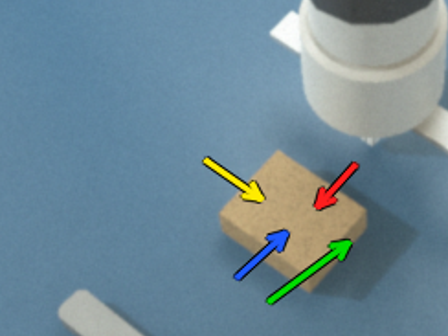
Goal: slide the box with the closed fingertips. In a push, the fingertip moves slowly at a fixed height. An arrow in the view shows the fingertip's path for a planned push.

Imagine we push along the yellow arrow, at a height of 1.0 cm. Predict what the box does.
It slides along with almost no turn.
